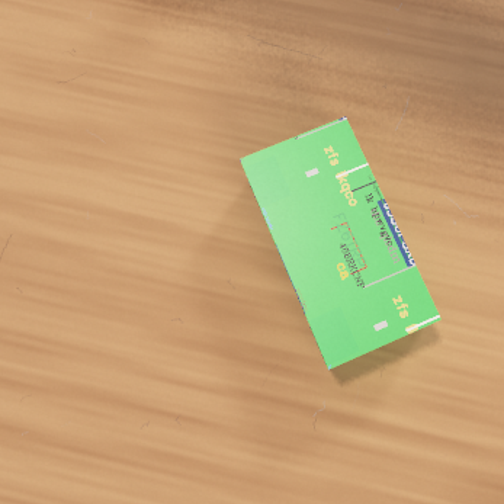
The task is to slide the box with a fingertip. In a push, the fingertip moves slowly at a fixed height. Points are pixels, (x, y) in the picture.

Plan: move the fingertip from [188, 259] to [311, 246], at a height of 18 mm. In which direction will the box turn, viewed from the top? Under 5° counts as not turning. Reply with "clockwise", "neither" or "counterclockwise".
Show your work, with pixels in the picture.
In the picture, it goes mostly right.
The center of mass is at [336, 244].
The push's line passes through the center of mass.
Pushing right, through the center of mass, slides it with almost no turn.
Answer: neither
